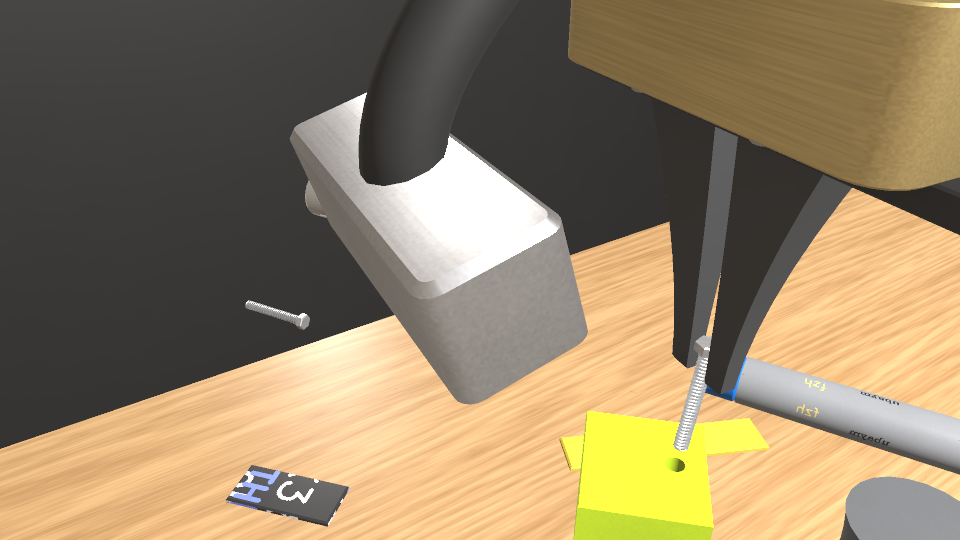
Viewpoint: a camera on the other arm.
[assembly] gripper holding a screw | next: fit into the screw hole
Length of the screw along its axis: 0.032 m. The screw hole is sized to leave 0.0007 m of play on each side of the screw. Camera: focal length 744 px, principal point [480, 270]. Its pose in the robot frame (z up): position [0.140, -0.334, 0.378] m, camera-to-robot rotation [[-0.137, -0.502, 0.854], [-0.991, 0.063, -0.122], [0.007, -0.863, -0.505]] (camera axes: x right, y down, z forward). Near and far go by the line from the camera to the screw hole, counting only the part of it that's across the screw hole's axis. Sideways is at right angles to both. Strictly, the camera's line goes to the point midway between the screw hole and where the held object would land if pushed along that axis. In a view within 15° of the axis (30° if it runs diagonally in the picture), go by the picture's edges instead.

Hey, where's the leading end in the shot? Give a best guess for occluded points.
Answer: [680, 446]

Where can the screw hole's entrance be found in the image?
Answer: [675, 464]

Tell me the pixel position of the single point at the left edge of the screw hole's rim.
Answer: [665, 462]

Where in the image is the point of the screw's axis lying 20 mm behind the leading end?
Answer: [698, 384]

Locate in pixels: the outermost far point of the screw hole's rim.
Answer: [676, 457]

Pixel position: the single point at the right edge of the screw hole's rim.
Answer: [685, 467]

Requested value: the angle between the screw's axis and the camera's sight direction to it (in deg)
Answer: 53

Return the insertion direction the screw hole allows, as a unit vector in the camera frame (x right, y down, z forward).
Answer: [-0.01, 0.86, 0.51]

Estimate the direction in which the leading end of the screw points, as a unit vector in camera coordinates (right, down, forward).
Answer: [-0.10, 0.88, 0.46]

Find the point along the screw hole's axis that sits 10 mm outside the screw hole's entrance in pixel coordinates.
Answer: [680, 436]

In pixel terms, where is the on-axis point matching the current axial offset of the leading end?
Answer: [680, 438]

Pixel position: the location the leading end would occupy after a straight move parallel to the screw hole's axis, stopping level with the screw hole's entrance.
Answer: [675, 473]

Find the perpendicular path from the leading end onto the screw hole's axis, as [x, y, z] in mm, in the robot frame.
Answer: [3.0, -1.1, 0.0]

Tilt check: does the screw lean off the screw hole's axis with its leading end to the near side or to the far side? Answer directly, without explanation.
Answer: Near side

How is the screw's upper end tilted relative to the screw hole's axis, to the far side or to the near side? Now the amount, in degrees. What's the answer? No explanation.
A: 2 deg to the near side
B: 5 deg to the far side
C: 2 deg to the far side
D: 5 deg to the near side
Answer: B

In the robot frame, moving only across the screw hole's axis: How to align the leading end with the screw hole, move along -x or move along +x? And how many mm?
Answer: 3 mm +x

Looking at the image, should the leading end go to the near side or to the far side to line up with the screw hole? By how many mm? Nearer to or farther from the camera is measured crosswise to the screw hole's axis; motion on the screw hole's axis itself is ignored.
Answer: 3 mm to the far side

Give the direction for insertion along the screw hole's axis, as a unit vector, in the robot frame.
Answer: [0.00, 0.00, -1.00]

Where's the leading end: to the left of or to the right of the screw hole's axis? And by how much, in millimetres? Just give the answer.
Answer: 0 mm

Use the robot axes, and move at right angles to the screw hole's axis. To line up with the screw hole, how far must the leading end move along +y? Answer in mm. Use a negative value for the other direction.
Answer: -1

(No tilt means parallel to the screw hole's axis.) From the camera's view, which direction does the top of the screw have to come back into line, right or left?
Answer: Left

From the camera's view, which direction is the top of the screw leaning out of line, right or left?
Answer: Right
